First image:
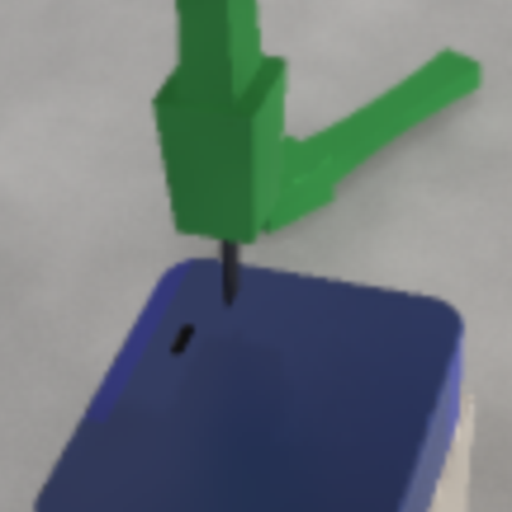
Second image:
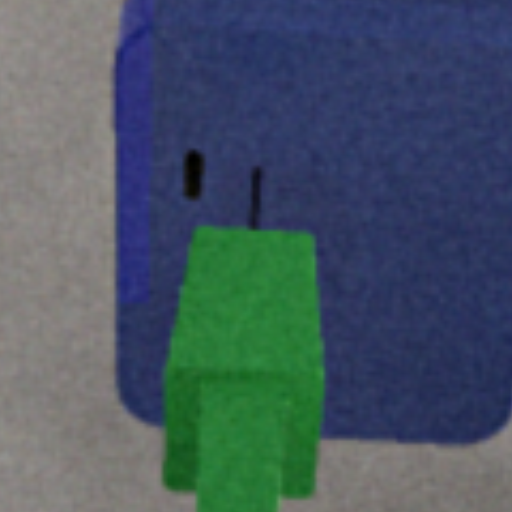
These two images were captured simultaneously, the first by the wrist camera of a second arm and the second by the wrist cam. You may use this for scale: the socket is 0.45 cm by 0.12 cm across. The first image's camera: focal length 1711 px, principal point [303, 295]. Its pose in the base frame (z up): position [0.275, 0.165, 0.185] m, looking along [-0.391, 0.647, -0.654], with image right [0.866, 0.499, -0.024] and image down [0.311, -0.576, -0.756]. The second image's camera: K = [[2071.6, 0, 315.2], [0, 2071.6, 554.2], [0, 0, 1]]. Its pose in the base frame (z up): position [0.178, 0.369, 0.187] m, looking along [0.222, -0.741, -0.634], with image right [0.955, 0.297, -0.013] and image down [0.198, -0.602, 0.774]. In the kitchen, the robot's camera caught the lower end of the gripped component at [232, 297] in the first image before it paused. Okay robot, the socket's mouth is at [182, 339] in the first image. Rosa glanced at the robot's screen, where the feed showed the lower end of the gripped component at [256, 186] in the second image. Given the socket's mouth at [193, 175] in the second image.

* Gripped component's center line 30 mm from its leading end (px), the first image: [218, 37]
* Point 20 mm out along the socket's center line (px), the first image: [167, 184]
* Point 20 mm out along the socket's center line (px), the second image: [178, 369]
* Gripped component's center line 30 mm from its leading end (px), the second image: [238, 486]
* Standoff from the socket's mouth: 4.3 mm
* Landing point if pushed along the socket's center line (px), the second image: [258, 147]
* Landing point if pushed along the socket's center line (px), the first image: [234, 328]
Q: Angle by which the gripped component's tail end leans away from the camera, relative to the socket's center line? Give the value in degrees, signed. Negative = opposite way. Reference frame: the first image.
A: 3.1
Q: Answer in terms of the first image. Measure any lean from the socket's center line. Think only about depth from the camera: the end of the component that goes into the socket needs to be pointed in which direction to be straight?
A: Away from the camera
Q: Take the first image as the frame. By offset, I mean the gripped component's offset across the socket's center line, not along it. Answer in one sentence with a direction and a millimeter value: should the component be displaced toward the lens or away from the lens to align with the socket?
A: It should be displaced 1.0 mm toward the lens.
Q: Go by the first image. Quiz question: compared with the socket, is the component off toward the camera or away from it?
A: Away from it
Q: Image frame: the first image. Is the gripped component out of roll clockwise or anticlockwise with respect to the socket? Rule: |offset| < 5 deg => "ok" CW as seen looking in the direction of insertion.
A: ok
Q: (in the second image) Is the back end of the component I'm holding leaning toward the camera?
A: Yes.
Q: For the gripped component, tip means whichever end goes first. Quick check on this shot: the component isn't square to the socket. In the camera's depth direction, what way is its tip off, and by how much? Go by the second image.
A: Away from the camera, 3.2°
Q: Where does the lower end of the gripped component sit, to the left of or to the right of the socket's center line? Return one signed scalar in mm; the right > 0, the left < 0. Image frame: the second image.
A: 4.6
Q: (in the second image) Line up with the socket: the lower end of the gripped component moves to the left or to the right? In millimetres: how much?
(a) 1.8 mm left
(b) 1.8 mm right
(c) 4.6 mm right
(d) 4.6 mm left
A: d
